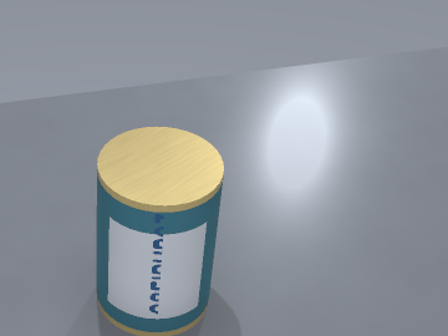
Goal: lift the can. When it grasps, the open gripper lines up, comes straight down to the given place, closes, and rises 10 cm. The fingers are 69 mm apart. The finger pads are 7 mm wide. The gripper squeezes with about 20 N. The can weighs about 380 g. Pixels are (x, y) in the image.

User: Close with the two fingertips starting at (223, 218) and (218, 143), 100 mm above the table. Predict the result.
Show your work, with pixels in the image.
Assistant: Way in: clear.
The fingers overlap it by 10 mm from their tips.
They meet a corner or a slope.
That's too steep for friction to hold.
Answer: It slips out as the fingers close.
